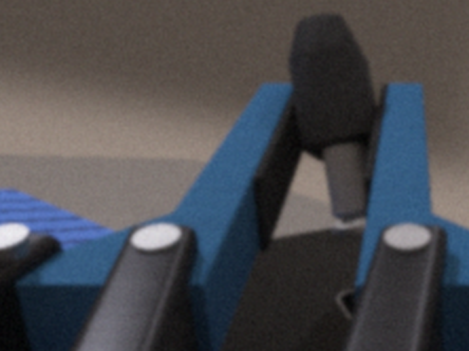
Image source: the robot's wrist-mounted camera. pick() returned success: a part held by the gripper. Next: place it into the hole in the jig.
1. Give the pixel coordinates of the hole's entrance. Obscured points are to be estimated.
[366, 304]
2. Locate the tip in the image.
[357, 216]
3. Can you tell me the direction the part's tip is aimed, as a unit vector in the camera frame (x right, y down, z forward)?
[0.19, 0.96, -0.18]
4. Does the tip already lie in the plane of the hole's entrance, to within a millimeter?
no
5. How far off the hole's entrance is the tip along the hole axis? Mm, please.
13.8 mm
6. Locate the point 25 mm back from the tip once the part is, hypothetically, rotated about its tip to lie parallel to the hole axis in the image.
[339, 49]
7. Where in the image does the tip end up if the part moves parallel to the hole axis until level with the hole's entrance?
[366, 304]
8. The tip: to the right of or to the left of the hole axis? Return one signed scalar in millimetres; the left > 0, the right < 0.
-0.1
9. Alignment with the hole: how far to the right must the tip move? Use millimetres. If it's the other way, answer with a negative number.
-0.1
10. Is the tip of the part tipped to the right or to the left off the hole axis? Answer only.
right
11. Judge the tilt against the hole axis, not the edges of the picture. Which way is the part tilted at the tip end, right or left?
Right
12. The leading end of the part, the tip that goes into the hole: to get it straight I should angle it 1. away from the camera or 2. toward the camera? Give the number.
1
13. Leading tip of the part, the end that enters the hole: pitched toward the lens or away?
Toward the lens
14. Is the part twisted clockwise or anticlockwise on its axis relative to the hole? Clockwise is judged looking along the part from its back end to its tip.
clockwise
